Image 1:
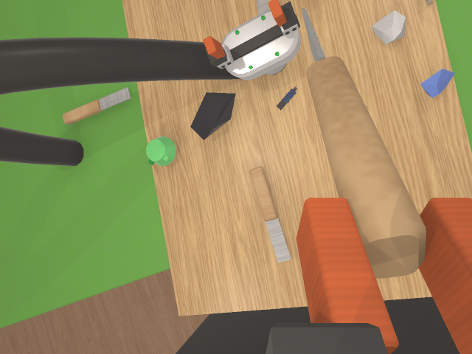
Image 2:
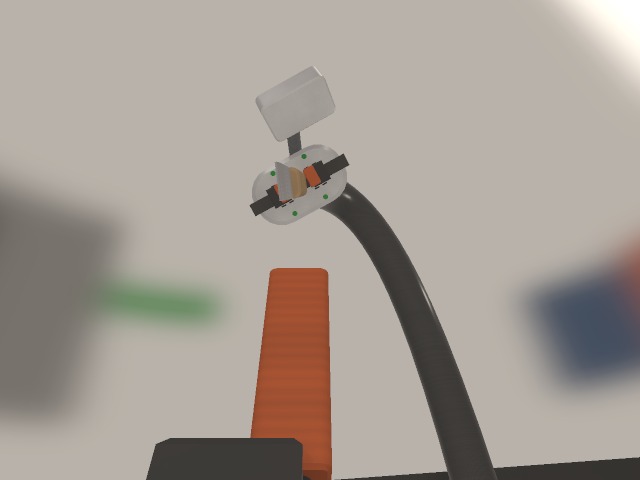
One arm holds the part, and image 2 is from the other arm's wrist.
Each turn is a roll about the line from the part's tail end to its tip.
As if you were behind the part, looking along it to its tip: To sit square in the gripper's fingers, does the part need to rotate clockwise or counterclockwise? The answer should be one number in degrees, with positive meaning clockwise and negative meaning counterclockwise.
21.7

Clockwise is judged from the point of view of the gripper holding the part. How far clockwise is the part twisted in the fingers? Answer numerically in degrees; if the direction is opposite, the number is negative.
-21.7

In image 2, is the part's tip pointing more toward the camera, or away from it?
Toward

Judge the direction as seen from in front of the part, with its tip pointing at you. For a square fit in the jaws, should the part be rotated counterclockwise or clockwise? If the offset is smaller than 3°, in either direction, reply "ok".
Counterclockwise
